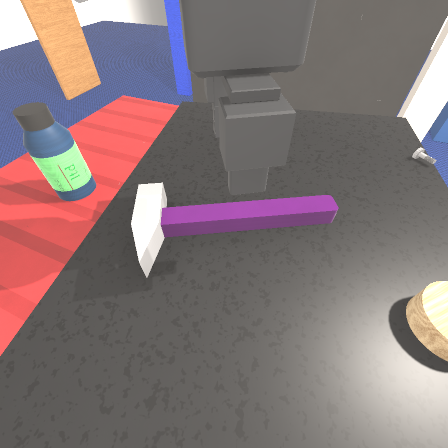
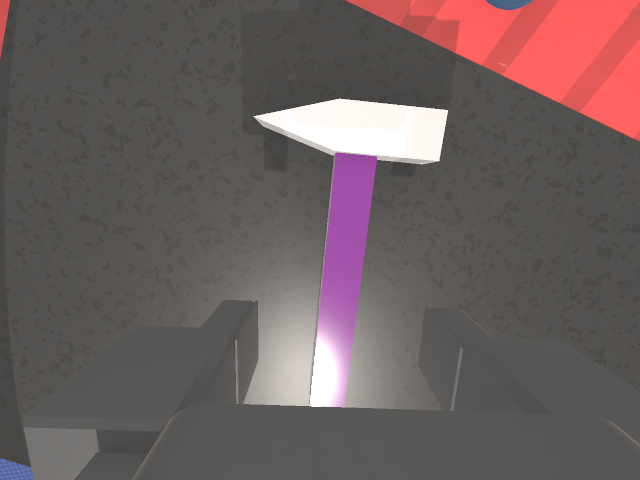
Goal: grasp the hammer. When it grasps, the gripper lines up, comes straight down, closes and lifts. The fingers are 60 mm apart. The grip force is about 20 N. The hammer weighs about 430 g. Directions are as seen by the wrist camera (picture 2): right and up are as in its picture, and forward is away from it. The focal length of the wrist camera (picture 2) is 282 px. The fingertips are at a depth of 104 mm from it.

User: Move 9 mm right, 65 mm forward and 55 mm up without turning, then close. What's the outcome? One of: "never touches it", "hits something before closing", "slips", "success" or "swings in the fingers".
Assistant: success

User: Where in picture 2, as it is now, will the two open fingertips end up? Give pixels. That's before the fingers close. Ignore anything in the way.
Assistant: (297, 204) and (397, 208)

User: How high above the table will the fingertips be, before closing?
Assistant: 10 mm

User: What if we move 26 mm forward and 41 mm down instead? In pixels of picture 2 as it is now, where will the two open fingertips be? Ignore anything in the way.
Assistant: (270, 401) and (400, 406)
